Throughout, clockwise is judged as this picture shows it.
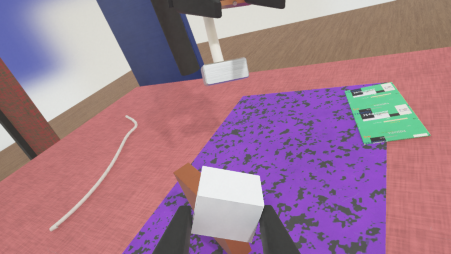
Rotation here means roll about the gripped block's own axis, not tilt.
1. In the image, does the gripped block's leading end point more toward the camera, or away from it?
away
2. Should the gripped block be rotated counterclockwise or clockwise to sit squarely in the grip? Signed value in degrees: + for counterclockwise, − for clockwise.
12
